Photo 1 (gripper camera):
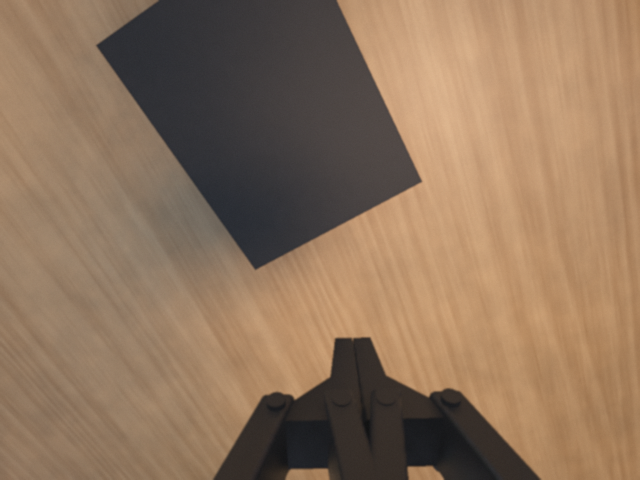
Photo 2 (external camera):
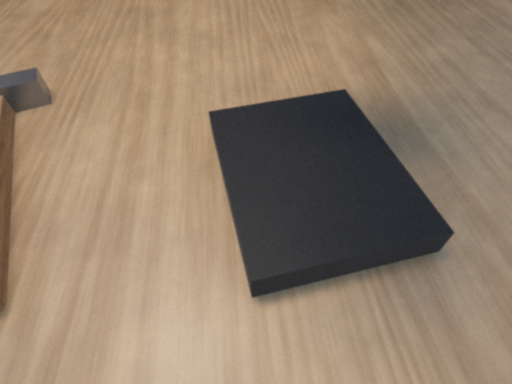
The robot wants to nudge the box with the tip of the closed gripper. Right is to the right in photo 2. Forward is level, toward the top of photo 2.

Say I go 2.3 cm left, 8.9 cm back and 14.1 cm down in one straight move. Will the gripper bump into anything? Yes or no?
Yes
